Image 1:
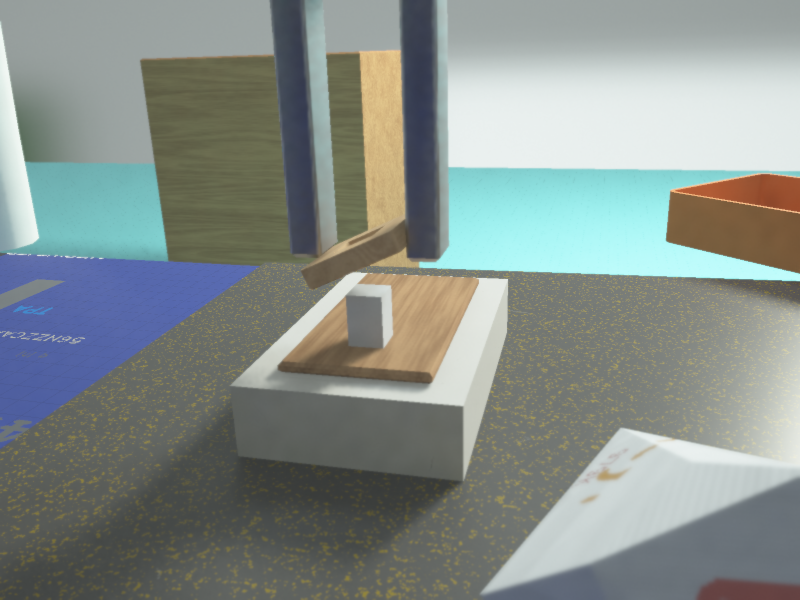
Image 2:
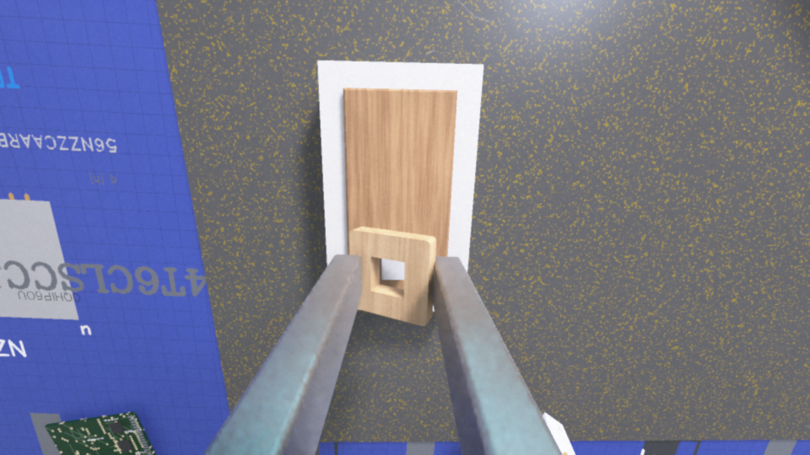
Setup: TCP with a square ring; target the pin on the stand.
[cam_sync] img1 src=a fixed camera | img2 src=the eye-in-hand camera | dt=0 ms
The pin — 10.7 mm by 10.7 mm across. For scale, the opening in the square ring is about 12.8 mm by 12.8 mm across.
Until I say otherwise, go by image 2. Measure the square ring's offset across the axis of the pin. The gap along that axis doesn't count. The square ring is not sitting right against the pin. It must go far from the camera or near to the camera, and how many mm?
Far from the camera, by 2 mm.
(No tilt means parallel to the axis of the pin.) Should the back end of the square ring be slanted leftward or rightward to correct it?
It should be slanted rightward.
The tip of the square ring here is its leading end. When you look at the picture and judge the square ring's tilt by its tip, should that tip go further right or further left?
The tip should go further left.
